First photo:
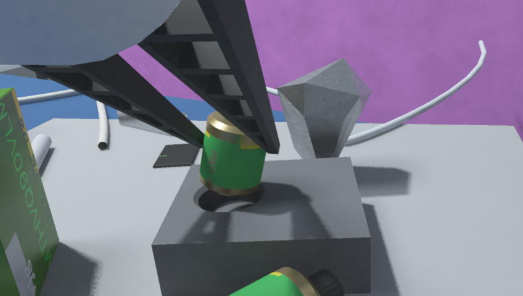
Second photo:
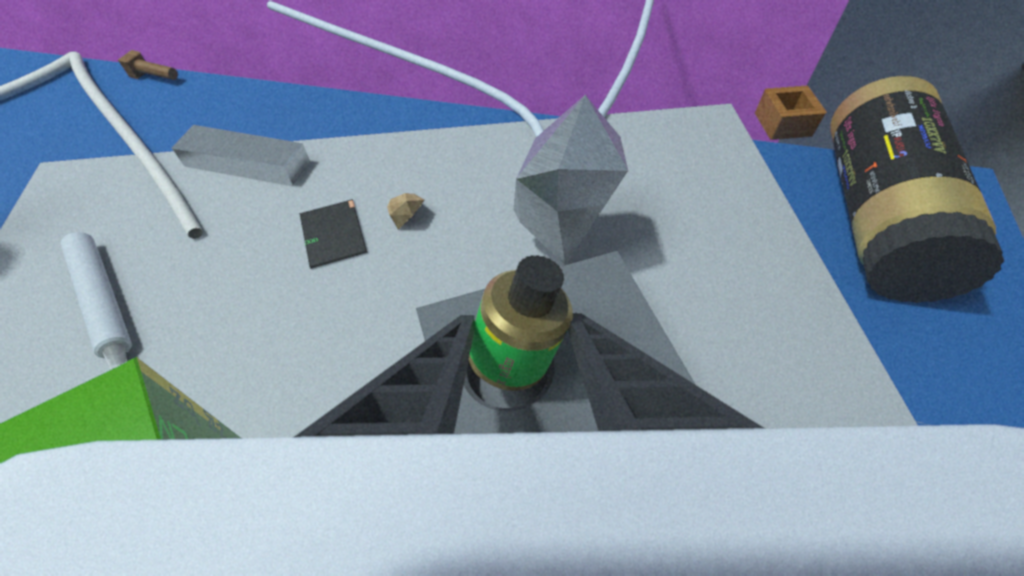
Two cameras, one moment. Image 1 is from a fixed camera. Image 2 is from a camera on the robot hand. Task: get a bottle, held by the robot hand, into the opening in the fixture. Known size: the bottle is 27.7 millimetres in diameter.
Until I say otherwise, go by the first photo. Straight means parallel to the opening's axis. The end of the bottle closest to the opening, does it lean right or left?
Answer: It leans left.

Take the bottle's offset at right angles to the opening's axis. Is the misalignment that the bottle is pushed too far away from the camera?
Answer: Yes

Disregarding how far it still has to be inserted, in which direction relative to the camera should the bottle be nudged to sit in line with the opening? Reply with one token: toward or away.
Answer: toward

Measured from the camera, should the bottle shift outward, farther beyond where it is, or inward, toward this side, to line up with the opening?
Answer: Inward
